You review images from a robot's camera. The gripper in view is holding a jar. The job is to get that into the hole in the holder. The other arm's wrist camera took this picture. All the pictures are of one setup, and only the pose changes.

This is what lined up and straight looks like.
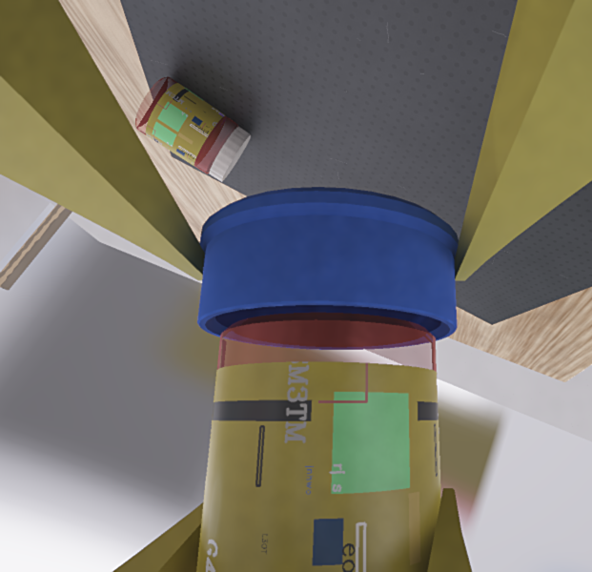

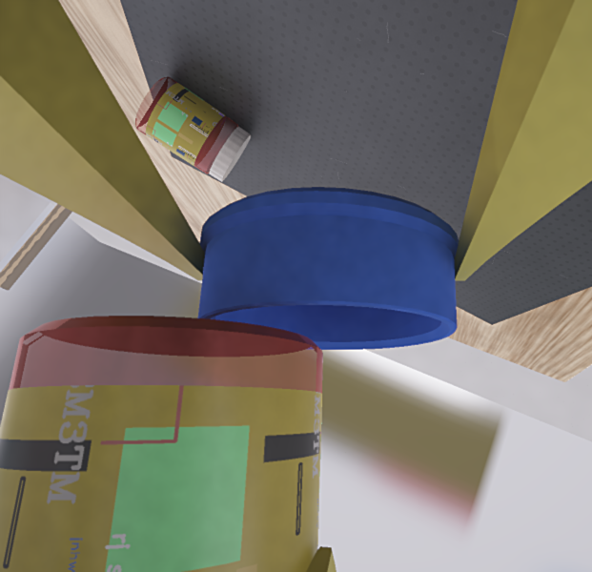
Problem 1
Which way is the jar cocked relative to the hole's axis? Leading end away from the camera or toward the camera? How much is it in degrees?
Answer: 0°
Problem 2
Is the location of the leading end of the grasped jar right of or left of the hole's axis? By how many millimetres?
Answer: left, 30.1 mm
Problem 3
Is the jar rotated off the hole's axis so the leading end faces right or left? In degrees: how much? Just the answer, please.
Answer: 0°
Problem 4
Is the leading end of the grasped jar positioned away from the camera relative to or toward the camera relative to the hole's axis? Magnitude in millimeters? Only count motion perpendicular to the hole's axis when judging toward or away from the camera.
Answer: toward, 17.0 mm

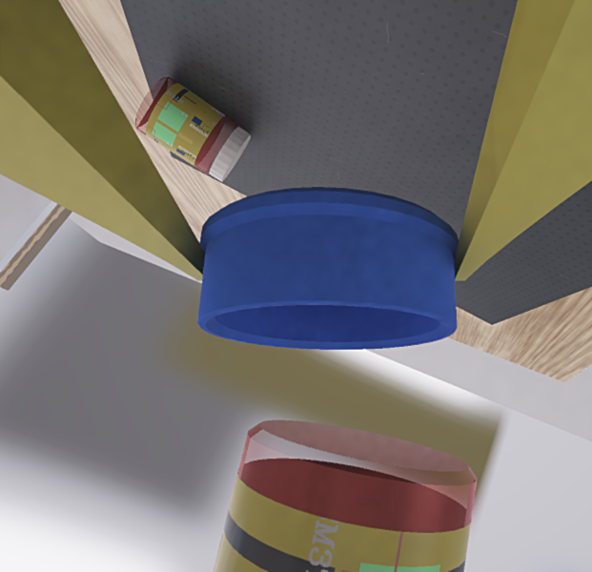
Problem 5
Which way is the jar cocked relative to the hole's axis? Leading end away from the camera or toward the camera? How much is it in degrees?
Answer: toward, 5°
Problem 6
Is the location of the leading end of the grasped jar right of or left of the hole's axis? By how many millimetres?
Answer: right, 8.4 mm
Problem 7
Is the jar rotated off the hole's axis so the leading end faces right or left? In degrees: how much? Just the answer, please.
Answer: right, 11°
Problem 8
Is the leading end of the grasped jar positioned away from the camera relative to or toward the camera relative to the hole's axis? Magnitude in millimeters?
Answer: toward, 2.9 mm

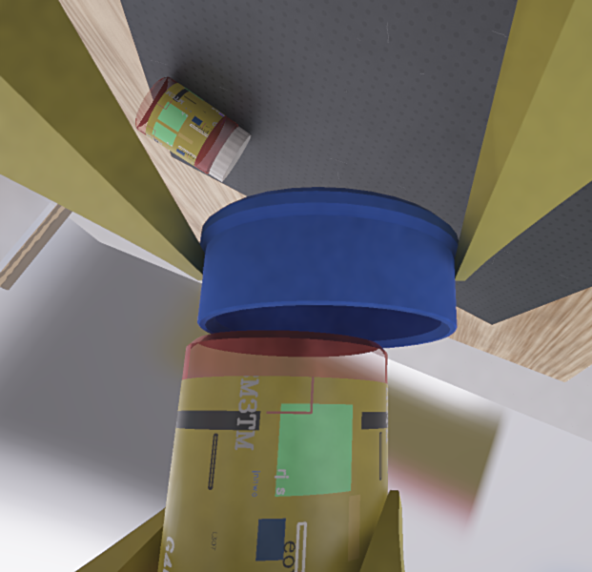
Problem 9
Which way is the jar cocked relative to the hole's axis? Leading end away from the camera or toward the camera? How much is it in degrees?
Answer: 0°
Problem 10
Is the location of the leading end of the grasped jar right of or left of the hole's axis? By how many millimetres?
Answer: left, 10.1 mm
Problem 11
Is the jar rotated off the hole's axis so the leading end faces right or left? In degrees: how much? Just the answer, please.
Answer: 0°
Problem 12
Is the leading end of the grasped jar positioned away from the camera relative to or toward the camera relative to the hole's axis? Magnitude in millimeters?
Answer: away, 11.1 mm

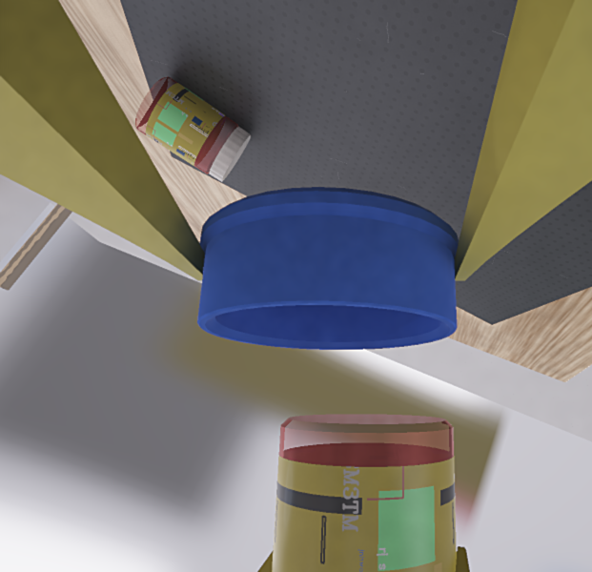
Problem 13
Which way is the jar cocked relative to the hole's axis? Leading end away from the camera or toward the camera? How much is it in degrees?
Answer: toward, 3°
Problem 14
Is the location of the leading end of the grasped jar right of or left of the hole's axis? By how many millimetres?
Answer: right, 10.5 mm
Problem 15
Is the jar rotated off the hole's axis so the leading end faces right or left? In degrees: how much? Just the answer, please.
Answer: 0°
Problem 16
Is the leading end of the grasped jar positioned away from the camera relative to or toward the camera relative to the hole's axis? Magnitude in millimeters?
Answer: away, 31.9 mm

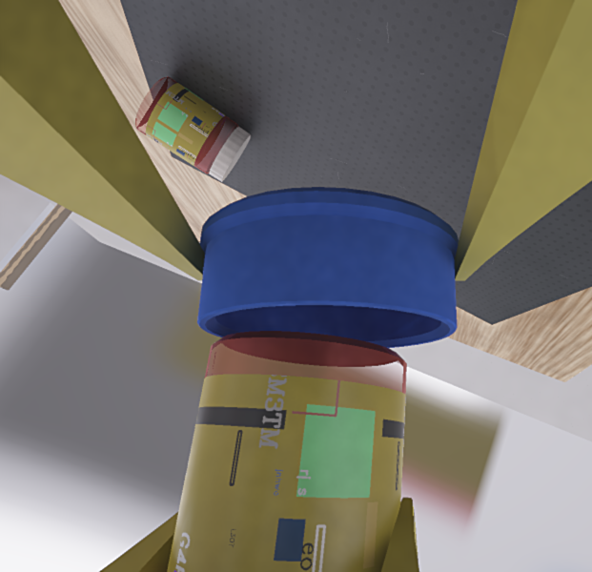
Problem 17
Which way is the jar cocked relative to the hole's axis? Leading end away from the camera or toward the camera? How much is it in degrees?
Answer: away, 3°
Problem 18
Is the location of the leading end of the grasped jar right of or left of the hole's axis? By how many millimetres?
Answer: left, 4.7 mm
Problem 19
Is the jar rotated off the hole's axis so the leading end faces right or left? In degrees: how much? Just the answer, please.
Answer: right, 4°
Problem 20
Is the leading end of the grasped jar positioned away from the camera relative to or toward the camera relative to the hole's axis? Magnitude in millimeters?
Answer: away, 12.1 mm

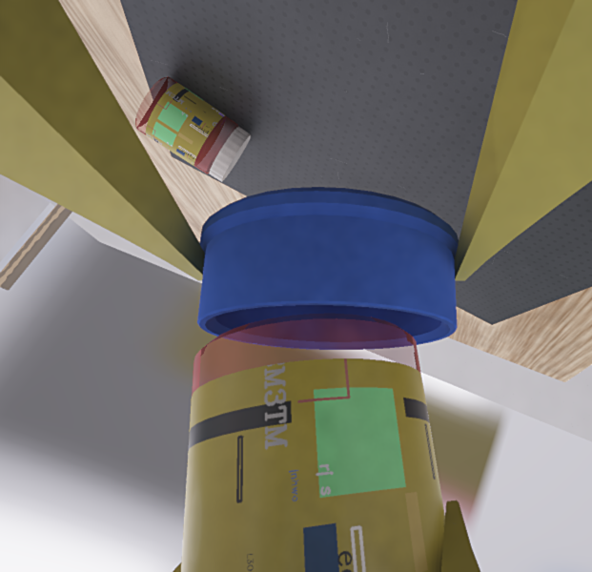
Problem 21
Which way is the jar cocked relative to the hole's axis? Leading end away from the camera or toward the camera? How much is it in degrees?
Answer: away, 11°
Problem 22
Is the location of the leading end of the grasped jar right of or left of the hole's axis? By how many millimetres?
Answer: left, 5.1 mm
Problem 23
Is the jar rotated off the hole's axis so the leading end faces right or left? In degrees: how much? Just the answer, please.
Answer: left, 6°
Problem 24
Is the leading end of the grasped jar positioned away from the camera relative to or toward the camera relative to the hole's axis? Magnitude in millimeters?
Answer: toward, 1.1 mm

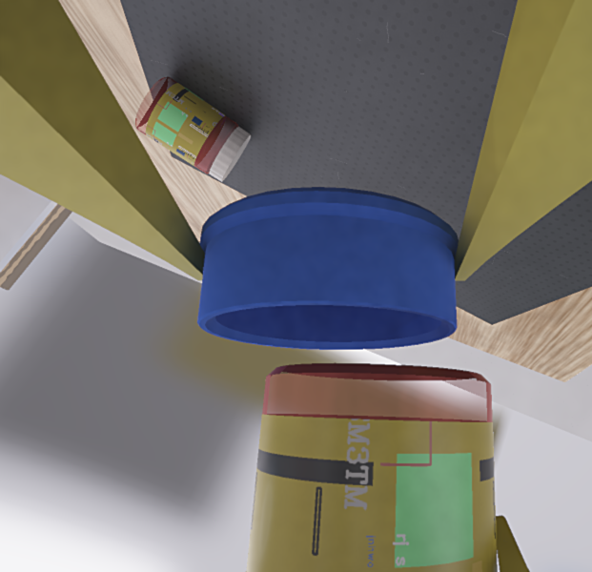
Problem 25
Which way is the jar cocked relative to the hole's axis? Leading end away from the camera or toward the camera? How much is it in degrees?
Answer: toward, 1°
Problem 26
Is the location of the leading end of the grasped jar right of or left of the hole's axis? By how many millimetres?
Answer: right, 11.9 mm
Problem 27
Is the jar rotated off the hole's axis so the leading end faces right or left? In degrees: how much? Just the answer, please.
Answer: right, 2°
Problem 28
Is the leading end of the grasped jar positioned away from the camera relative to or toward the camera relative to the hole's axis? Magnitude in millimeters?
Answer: toward, 3.7 mm
